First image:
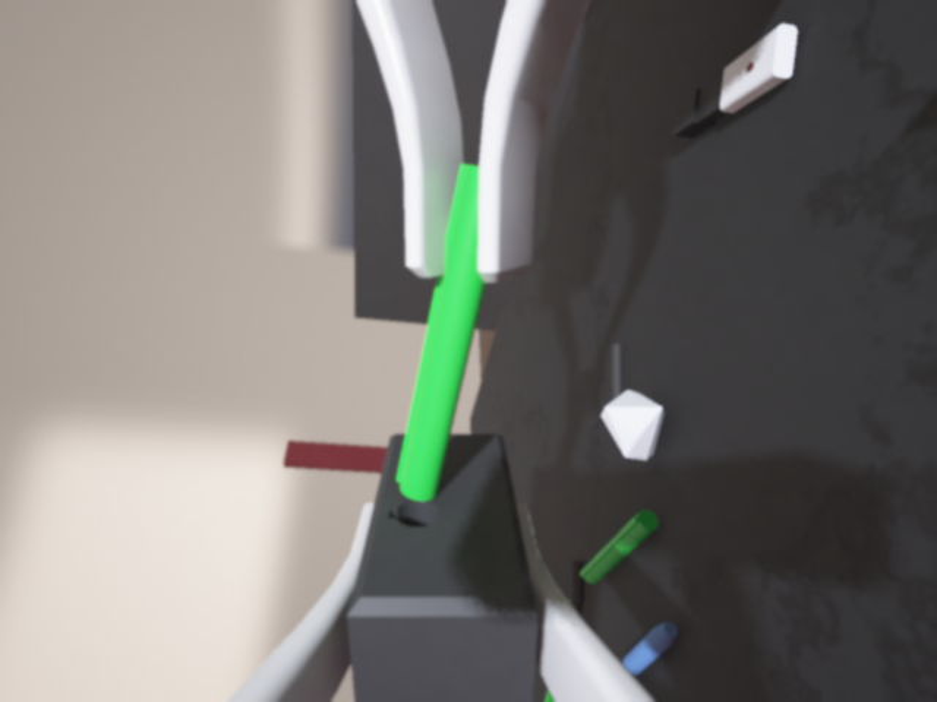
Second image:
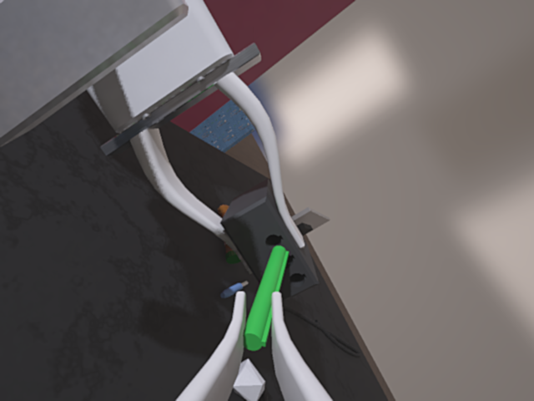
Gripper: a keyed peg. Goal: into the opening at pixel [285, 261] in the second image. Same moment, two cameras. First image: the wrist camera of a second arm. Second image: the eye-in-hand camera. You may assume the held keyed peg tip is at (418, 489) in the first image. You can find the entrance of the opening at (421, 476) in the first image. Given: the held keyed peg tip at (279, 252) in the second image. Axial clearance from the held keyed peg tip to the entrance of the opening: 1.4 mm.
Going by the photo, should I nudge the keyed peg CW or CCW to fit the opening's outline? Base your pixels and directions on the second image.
Nudge it 31° CCW.
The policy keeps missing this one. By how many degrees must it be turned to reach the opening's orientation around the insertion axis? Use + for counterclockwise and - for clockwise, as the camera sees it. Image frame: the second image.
31°
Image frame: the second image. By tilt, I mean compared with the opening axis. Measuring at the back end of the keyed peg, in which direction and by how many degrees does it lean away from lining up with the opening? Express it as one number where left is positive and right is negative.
+11°
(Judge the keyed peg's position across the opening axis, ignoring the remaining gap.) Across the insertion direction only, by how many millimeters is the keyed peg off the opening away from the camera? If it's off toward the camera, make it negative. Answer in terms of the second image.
-6 mm
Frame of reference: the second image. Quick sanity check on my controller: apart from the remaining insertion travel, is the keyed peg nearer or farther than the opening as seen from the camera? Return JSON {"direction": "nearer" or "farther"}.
{"direction": "nearer"}
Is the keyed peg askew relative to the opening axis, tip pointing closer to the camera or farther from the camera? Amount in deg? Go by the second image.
closer, 6°
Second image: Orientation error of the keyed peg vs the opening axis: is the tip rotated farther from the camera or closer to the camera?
closer
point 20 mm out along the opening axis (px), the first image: (419, 394)
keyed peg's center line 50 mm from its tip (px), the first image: (470, 254)
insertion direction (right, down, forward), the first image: [0.00, 0.94, 0.33]
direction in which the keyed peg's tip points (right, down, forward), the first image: [-0.21, 0.93, 0.31]
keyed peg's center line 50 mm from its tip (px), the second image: (260, 313)
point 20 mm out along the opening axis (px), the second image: (286, 278)
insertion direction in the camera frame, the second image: [0.05, -0.25, 0.97]
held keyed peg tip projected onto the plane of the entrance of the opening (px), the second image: (279, 251)
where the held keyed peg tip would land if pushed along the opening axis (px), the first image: (418, 495)
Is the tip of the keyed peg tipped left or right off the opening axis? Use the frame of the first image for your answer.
left
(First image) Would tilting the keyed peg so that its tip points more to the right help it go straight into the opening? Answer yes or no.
yes
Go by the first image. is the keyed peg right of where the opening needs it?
no
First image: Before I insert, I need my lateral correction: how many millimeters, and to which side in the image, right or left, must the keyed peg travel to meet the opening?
1 mm, right
